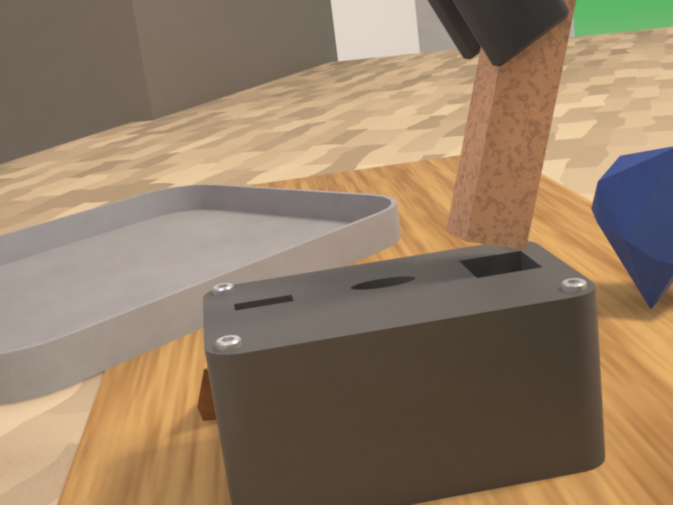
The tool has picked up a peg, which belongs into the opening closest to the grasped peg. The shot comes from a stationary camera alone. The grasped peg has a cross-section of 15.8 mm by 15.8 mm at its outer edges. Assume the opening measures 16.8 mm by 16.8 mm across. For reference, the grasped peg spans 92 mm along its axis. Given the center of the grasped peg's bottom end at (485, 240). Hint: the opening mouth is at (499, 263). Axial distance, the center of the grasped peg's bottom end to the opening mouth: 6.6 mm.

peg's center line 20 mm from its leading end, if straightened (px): (478, 162)
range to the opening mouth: 24.6 cm
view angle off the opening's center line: 73.1°
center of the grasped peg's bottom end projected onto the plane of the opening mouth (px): (487, 265)
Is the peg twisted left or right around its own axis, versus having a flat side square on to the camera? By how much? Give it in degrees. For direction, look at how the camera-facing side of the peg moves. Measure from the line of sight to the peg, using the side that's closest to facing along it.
right, 21.2°
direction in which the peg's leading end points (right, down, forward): [-0.16, 0.97, 0.16]
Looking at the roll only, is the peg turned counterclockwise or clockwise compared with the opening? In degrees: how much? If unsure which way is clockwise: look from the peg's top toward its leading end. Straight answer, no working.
counterclockwise, 2.6°
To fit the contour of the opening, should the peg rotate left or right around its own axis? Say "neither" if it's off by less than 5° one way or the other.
neither
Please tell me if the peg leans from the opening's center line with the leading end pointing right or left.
left
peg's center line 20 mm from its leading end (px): (500, 161)
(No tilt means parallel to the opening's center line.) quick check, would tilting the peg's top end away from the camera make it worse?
yes
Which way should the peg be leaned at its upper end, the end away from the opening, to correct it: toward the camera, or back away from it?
Toward the camera
